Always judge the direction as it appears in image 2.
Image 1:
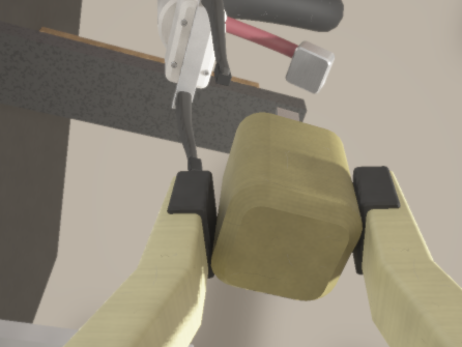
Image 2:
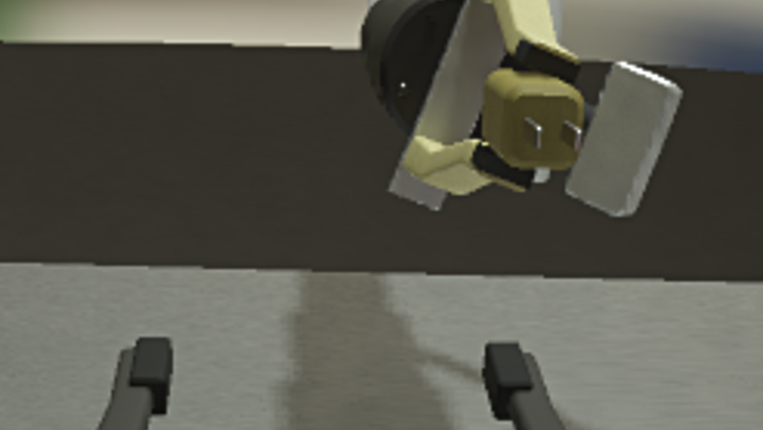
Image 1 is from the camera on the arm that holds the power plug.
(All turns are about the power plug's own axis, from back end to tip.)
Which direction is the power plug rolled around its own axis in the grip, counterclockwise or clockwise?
counterclockwise
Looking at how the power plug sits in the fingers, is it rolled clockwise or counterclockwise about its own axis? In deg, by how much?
counterclockwise, 18.9°
